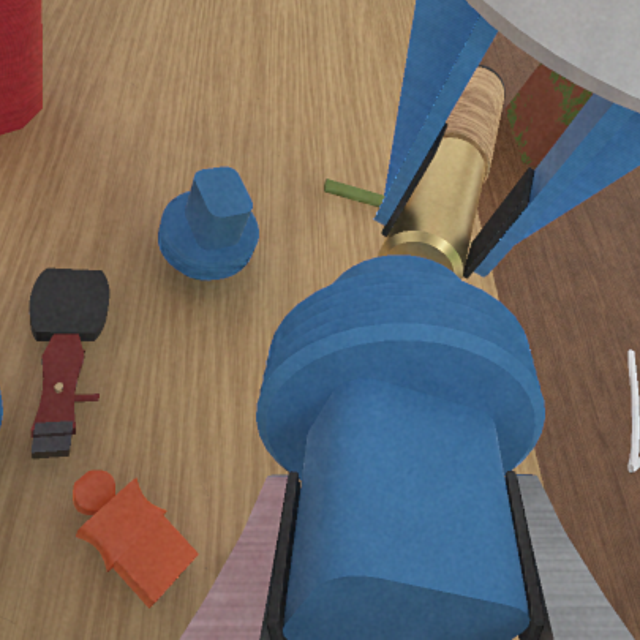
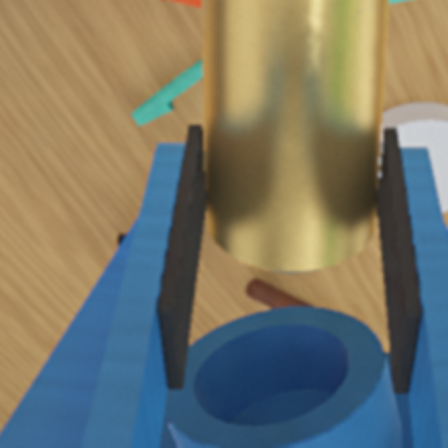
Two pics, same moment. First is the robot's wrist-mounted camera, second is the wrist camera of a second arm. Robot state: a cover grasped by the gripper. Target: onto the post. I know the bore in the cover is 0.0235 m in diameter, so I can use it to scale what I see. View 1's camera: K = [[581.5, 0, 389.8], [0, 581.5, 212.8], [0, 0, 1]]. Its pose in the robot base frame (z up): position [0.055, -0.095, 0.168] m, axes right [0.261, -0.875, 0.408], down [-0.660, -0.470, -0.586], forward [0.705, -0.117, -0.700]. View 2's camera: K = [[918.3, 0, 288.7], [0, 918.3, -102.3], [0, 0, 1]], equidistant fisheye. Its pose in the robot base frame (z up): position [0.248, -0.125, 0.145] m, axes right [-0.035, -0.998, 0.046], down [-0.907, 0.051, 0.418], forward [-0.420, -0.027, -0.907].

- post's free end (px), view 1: (418, 271)
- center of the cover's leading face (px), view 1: (397, 312)
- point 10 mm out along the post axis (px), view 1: (410, 295)
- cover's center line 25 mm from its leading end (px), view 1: (400, 405)
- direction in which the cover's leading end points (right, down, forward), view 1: [-0.01, -0.56, 0.83]
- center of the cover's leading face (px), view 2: (270, 372)
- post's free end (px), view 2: (291, 232)
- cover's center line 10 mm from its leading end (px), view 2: (285, 419)
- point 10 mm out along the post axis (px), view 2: (290, 287)
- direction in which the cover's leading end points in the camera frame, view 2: [-0.22, -0.96, -0.18]
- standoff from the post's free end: 23 mm
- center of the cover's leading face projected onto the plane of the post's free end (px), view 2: (271, 252)
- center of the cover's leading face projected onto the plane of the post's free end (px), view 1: (417, 254)

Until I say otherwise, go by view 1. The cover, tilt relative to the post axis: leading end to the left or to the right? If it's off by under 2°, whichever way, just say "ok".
left

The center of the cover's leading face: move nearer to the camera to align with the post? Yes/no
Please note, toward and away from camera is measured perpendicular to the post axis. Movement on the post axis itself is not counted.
no

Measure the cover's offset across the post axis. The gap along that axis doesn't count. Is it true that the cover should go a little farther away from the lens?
Yes

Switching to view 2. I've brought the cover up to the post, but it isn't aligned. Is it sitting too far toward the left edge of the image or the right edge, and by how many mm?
The left edge, 3 mm

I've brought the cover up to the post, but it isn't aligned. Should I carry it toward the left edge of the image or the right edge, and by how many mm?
The right edge, 3 mm
